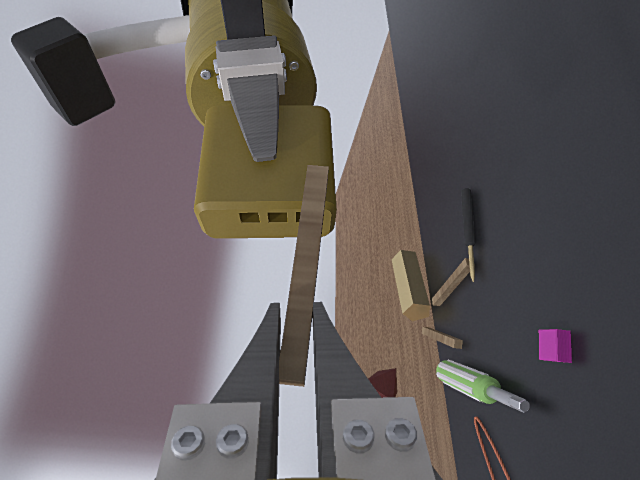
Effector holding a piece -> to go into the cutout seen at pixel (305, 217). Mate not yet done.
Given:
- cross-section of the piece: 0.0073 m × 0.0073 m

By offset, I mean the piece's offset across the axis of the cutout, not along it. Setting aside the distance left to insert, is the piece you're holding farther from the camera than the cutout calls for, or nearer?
Nearer
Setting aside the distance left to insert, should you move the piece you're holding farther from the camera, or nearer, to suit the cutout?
Farther
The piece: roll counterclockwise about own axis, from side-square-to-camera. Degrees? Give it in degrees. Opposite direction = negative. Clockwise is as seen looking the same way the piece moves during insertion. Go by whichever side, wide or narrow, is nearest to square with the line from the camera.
+4
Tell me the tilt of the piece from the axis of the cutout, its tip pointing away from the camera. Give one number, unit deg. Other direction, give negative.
+1
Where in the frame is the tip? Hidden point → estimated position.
(317,172)
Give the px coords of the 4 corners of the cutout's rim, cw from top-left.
(296,212), (315,212), (314,222), (296,222)
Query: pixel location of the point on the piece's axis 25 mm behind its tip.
(310,232)
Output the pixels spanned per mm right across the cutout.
2.4
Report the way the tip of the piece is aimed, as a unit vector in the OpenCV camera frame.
[0.10, -0.86, 0.49]
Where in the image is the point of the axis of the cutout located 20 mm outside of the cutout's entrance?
(306,260)
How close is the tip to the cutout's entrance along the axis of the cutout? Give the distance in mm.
0.7 mm
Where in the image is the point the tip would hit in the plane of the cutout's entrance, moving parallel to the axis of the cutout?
(317,170)
